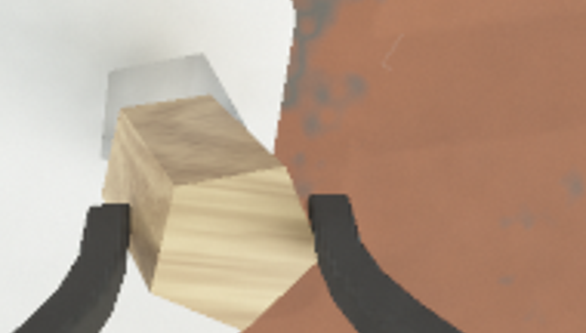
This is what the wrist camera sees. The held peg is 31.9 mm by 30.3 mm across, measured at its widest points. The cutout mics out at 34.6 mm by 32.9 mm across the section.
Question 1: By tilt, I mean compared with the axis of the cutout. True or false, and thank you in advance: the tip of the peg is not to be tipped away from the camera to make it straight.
True

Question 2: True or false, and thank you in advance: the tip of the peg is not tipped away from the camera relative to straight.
False

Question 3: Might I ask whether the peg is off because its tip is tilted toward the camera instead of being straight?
No

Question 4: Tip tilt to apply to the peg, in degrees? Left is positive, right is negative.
-11°

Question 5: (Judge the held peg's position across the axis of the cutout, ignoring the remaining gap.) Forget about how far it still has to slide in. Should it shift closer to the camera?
Yes

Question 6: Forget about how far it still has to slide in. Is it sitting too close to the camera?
No

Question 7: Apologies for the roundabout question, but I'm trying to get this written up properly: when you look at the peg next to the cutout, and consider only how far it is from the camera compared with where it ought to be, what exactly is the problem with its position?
It's too far from the camera

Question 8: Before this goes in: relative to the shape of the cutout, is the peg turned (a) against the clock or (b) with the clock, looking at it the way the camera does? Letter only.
b
